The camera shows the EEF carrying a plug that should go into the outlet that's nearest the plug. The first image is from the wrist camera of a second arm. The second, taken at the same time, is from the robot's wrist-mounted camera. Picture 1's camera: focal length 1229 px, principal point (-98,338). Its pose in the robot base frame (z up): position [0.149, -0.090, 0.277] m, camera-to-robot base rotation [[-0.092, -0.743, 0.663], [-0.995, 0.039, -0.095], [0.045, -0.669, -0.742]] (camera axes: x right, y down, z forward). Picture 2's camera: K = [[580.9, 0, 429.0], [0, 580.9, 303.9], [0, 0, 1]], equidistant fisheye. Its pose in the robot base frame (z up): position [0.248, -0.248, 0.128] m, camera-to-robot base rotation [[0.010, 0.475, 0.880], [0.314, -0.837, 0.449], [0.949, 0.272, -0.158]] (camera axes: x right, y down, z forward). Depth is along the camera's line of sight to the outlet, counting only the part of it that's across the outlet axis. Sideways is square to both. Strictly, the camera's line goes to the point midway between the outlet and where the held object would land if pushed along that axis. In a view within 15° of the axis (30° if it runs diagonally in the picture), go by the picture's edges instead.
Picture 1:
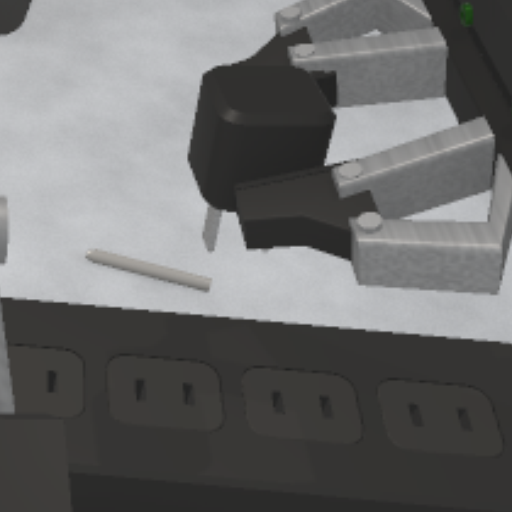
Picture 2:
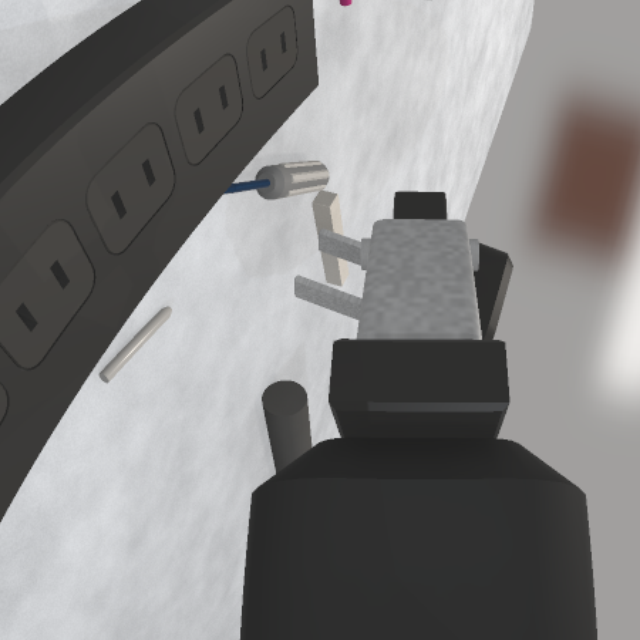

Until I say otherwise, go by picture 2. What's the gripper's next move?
Swing the plug's back end 4° toward the top of the picture and 9° nearer to the camera, pivoting on its tip. Twist it 5° clockwise, as seen from its back end. Move the plug 5.8 mm toward the top of the picture and 2.1 mm further from the camera. Then guide it straight in.
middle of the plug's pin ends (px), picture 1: (234,245)
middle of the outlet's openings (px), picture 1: (164,392)
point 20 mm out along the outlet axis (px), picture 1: (180,341)
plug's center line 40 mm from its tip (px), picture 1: (269,88)
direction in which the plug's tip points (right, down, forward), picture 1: [-0.02, 0.79, 0.61]
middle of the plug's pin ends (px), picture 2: (307,261)
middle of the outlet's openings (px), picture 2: (134,188)
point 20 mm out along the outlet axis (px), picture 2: (196,204)
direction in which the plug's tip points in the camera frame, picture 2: [-0.94, -0.34, 0.00]
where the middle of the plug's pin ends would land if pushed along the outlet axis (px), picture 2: (122,209)
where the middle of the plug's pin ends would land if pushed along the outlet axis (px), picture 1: (186,388)
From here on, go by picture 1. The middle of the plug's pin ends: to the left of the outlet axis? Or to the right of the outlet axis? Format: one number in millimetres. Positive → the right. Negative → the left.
5.0
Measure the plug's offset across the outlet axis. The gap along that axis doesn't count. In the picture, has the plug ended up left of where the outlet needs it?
No
